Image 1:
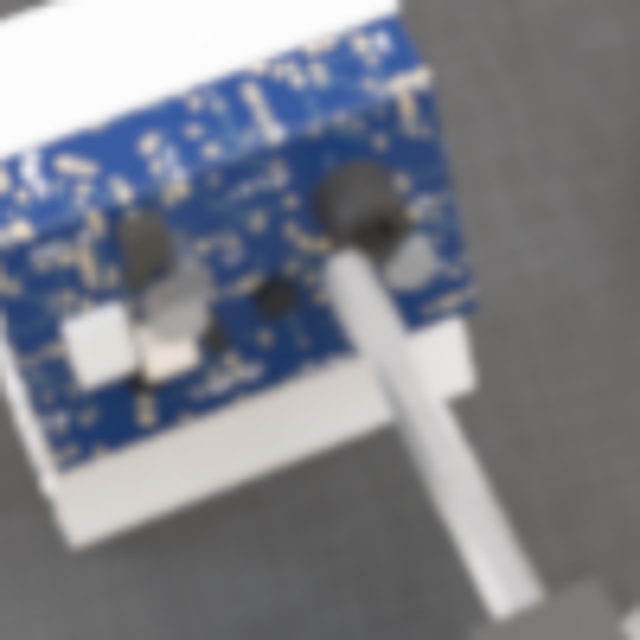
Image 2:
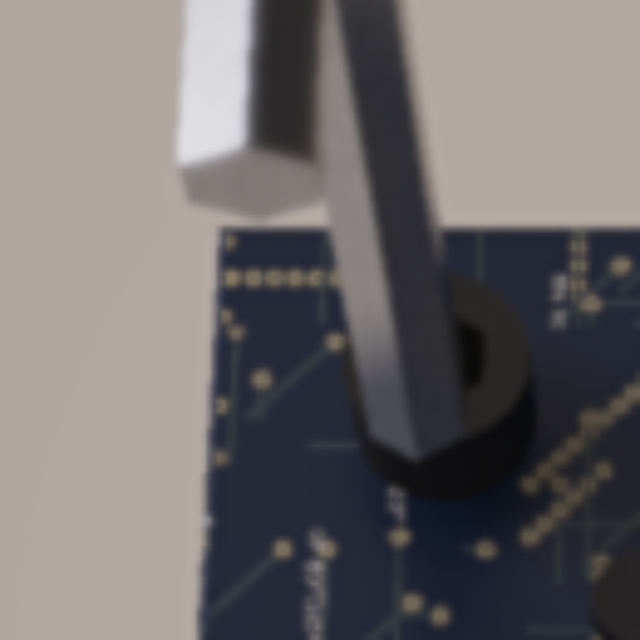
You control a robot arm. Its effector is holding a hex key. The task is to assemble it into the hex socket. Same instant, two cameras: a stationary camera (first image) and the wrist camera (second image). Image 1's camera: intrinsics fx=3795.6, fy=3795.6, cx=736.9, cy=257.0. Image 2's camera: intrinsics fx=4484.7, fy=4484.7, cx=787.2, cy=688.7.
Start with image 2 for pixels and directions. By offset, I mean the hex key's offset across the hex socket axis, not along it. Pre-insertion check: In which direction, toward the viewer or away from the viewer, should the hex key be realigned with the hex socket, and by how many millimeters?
Away from the viewer, 5.6 mm
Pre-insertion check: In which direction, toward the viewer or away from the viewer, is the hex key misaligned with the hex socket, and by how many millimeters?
Toward the viewer, 5.6 mm
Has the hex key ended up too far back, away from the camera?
No
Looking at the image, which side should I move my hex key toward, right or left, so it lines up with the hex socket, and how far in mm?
Right, 1.6 mm
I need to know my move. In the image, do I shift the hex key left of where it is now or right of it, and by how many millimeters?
Right of it, 1.6 mm
